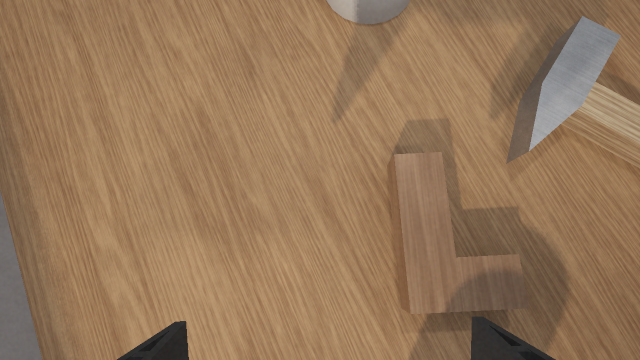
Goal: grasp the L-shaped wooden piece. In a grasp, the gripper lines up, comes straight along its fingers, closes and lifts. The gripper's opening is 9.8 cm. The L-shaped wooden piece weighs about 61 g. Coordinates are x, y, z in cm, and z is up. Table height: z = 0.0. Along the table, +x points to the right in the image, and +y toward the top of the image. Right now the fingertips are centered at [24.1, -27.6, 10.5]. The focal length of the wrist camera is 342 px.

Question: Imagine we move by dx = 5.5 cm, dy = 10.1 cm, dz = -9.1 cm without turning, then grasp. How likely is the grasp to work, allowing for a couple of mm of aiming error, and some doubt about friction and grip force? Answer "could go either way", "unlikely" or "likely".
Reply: likely

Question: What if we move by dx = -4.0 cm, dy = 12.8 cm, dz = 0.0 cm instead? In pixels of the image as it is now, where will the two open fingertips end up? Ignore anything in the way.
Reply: [122, 26] and [347, 20]

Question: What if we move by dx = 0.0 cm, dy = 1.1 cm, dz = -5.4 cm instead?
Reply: [231, 295] and [424, 292]

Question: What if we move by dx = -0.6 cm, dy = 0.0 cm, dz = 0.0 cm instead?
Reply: [171, 344] and [454, 339]

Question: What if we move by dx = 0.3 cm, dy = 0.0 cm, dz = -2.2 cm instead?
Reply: [215, 331] and [455, 327]

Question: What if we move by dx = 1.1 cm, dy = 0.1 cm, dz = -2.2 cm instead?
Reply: [236, 329] and [476, 325]

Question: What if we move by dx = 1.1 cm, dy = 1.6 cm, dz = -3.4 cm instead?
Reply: [244, 288] and [461, 284]
